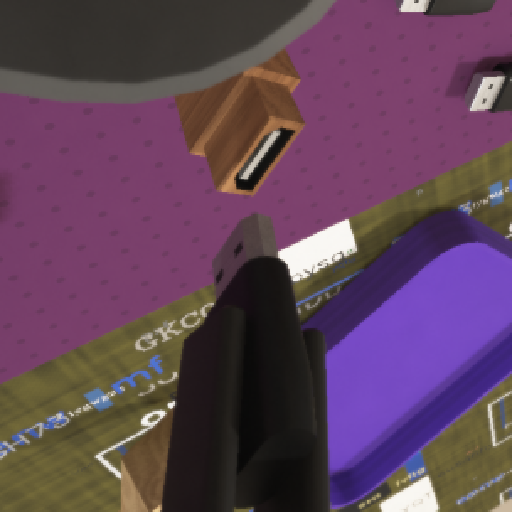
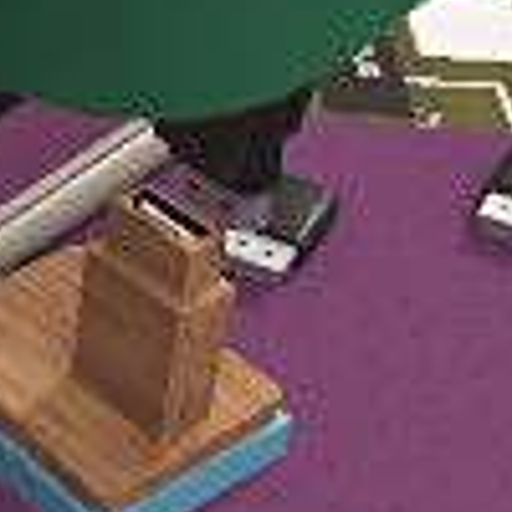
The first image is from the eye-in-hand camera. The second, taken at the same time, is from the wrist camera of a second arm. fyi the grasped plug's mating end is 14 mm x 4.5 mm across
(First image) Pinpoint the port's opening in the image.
[261, 159]
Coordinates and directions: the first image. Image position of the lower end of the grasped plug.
[238, 242]
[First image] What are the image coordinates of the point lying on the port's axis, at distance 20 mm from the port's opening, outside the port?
[302, 268]
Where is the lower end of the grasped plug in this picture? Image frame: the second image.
[220, 209]
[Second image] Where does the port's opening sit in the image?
[167, 216]
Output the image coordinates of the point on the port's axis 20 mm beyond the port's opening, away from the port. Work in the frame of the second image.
[185, 106]
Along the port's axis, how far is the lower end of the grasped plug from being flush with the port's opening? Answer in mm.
8 mm
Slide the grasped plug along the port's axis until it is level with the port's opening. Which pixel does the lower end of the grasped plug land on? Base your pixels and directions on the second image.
[212, 252]
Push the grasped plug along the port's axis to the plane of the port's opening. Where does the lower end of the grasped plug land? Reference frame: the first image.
[226, 201]
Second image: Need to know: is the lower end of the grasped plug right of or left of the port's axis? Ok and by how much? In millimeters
right, 8 mm
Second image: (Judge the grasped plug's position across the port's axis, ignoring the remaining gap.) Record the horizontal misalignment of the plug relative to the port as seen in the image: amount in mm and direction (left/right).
8 mm right
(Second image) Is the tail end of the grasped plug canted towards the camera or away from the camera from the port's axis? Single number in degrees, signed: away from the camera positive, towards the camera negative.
-8
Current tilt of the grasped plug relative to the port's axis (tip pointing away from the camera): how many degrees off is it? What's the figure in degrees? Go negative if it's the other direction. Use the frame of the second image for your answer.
8
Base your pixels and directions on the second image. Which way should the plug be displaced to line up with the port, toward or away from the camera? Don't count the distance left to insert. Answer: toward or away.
away
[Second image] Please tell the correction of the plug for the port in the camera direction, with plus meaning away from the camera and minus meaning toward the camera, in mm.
+7 mm
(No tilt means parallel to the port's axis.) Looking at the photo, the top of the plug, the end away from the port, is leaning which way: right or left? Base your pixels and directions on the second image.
left
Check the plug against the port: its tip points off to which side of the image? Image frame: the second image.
Right
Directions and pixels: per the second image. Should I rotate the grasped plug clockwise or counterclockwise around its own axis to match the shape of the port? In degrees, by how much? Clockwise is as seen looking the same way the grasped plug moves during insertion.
clockwise, 2°
